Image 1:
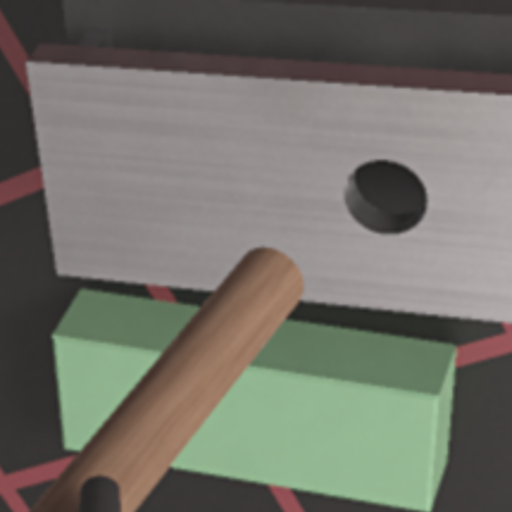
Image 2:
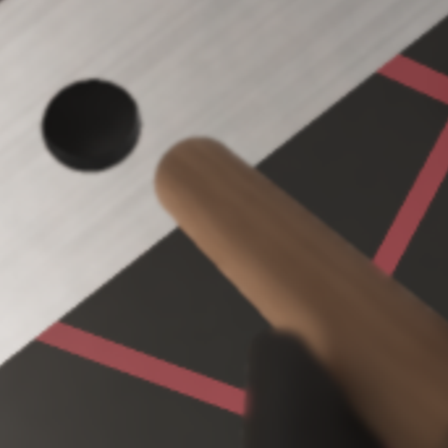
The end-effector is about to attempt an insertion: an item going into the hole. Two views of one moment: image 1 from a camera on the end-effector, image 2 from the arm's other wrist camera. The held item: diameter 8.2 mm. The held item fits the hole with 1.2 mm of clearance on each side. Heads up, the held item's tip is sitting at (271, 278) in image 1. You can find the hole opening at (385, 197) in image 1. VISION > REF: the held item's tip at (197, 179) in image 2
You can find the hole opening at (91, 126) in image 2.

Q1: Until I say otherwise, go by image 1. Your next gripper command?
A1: Tilt the item's rear end 9° right and 4° towards the camera, pivoting on its tip. Shift the item 8.4 mm right. Then slide it straight in.
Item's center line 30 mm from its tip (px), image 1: (149, 428)
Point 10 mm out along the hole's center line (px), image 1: (367, 240)
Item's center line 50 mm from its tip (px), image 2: (395, 361)
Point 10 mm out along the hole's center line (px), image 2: (99, 158)
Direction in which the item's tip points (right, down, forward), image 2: [-0.35, -0.15, 0.93]
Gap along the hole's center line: 24.1 mm
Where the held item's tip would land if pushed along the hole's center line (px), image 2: (167, 99)
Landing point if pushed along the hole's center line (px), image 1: (323, 172)
